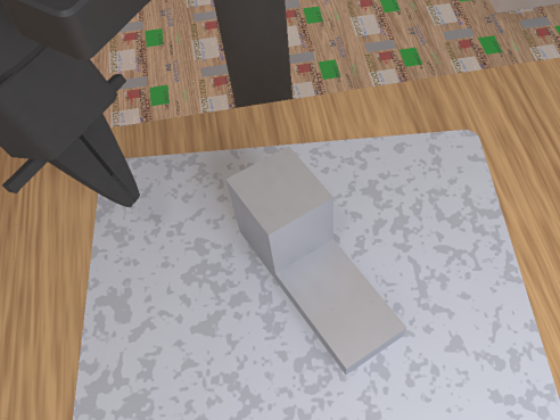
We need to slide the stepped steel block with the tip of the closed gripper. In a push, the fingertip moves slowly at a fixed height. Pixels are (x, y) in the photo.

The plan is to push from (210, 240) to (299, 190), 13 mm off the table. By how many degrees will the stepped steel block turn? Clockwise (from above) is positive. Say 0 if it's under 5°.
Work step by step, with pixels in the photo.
In the photo, it goes mostly right.
The center of mass is at (296, 237). Projected to the push's height, it's at (297, 247).
The push's line passes above the center of mass.
Pushing right, above the center of mass, turns it clockwise.
Answer: 42
